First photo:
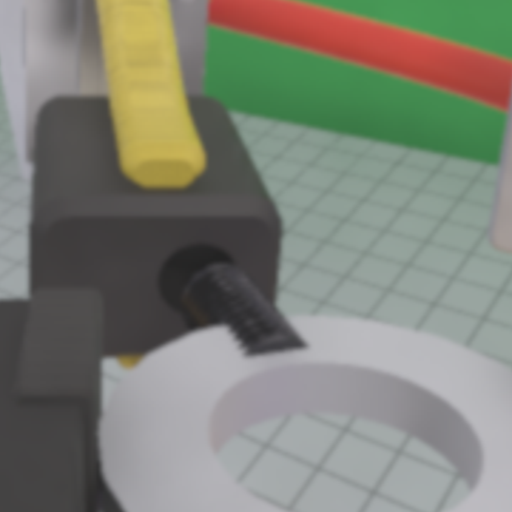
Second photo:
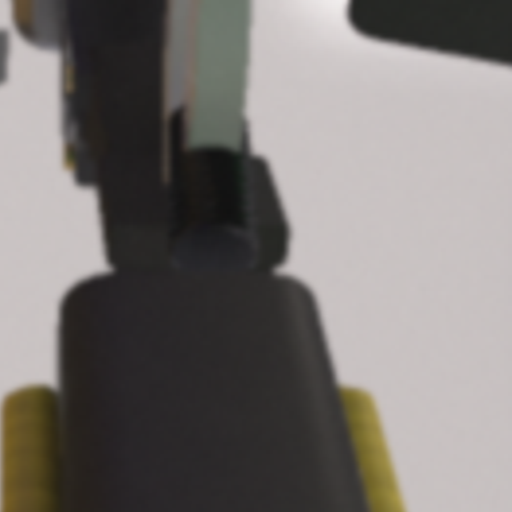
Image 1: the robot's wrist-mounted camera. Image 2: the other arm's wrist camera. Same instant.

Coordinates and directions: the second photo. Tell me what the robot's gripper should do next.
Tilt the held bolt's tail end 6° to the left and 10° further from the camera, pivoting on its tip. Move the held bolt 0.0038 m to the left. Then slide it straight in.

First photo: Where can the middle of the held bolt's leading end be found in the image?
(217, 299)

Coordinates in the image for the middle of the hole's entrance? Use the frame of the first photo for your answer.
(198, 280)

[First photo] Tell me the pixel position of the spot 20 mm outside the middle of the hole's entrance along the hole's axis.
(222, 366)

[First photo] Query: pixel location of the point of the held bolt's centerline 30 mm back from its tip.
(325, 442)

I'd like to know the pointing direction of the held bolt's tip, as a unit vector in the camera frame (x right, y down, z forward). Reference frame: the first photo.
[-0.27, -0.27, 0.93]

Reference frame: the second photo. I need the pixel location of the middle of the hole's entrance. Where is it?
(189, 339)

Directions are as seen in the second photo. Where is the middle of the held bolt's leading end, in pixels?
(213, 255)

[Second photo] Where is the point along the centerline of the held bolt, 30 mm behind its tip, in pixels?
(203, 53)

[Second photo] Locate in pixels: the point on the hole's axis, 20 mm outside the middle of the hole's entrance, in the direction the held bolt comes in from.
(170, 203)

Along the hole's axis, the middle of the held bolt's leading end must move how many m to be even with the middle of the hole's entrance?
0.0113 m

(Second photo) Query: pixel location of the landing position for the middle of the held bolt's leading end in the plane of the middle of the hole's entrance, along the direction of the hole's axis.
(227, 336)

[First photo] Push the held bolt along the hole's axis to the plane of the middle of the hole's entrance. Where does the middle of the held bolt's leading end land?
(203, 255)
